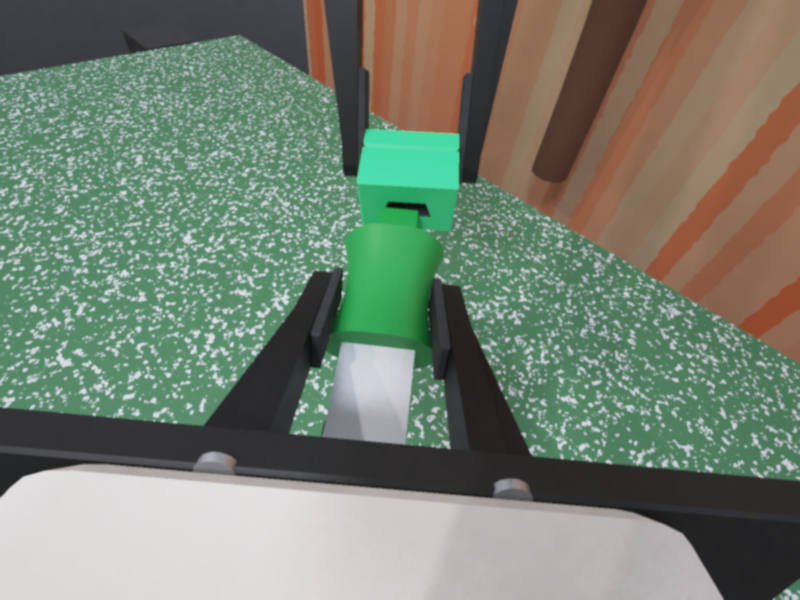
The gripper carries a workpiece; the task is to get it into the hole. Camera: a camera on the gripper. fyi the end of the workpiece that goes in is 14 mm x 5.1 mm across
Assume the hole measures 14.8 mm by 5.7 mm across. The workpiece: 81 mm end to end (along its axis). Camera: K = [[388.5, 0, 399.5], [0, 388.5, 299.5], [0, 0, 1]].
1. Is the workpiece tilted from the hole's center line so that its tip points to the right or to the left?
right
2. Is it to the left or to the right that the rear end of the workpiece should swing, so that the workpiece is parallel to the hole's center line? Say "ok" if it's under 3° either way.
ok
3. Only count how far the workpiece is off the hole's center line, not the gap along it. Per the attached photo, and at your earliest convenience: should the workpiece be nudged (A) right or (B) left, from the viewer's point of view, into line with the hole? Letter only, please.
A
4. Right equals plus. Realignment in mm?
1.9 mm
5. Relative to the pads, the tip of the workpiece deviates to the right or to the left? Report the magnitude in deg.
2° right
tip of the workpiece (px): x=399, y=214
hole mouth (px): x=406, y=209
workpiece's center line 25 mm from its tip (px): x=388, y=286
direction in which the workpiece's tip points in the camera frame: [0.12, -0.87, 0.48]
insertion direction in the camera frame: [0.08, -0.88, 0.48]
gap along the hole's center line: 2.3 mm
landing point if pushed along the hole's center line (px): x=400, y=208
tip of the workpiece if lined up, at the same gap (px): x=406, y=215
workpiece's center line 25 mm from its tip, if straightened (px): x=392, y=287
